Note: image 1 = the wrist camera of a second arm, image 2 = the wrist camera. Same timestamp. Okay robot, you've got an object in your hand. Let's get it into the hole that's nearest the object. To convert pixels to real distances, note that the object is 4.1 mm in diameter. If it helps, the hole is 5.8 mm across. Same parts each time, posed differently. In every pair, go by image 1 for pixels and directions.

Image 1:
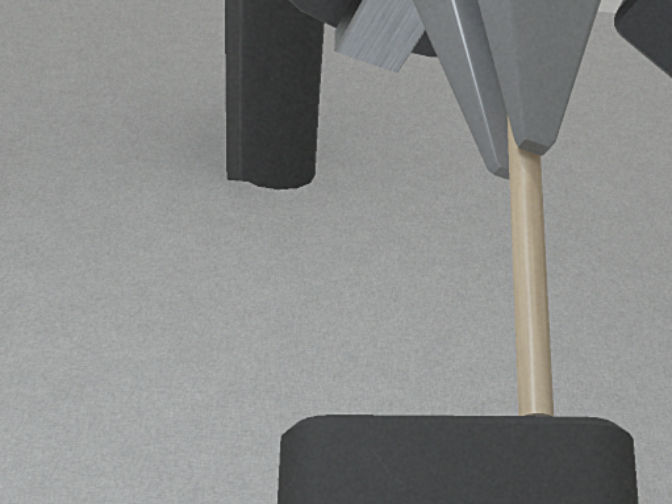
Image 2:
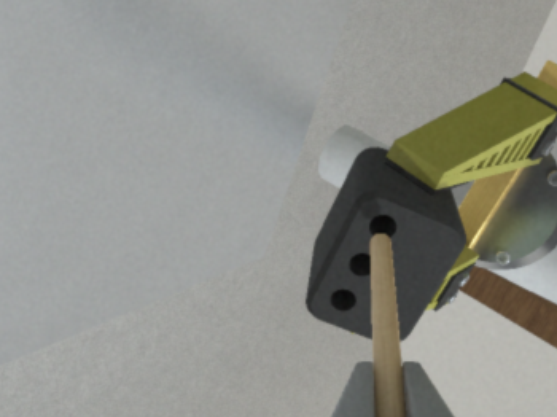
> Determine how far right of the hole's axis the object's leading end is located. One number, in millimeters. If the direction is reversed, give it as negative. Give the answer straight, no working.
-0.2
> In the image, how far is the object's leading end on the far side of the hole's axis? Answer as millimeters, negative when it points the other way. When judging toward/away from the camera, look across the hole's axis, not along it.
0.7
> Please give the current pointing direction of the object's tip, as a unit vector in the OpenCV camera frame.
[-0.02, 0.94, -0.33]

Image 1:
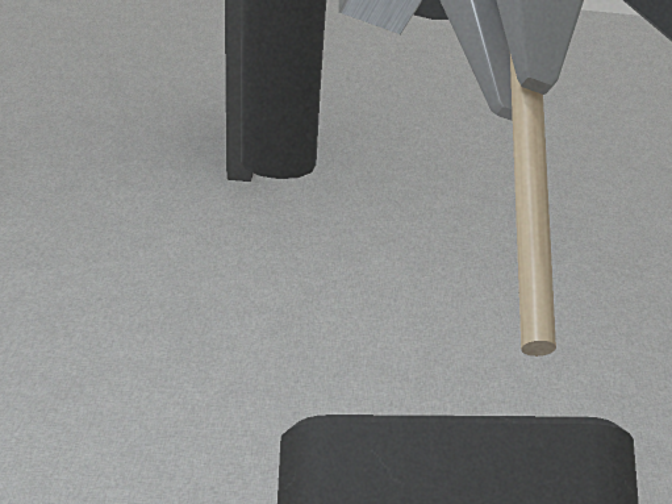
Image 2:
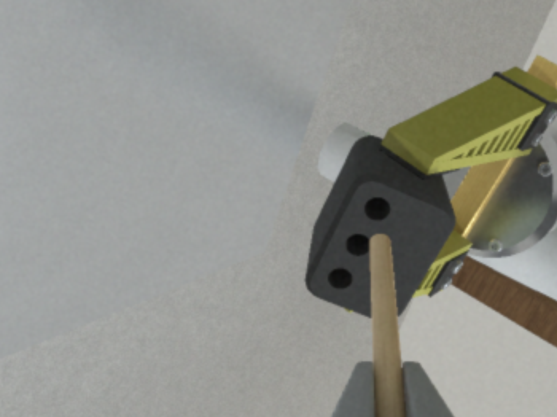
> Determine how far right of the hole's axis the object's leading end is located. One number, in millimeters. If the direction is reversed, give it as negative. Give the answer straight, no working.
0.4
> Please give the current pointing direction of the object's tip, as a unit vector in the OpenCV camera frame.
[-0.02, 0.94, -0.33]
